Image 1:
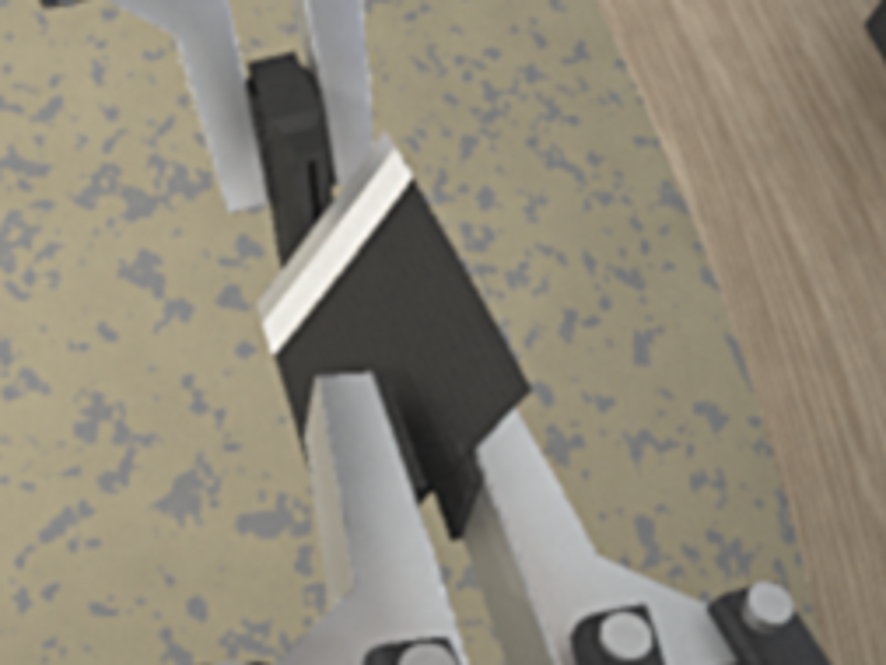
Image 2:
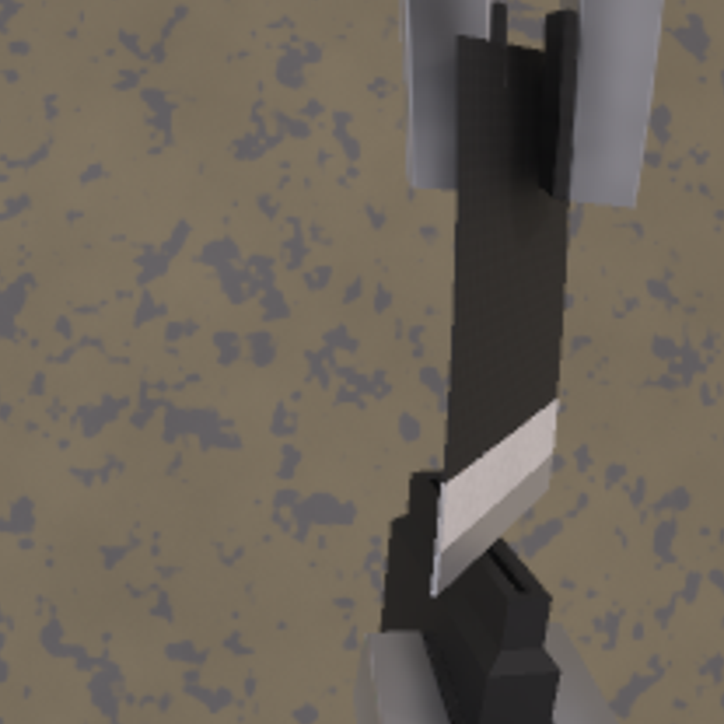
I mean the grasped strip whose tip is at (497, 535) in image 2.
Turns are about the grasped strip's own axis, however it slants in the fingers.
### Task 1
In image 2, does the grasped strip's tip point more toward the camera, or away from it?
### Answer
Away
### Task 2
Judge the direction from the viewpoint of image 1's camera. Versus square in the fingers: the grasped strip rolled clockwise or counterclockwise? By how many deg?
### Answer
28 degrees clockwise
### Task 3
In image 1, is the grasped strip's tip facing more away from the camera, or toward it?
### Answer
Away
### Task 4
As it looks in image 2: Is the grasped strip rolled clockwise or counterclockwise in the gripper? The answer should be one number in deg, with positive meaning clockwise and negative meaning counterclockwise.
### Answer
28
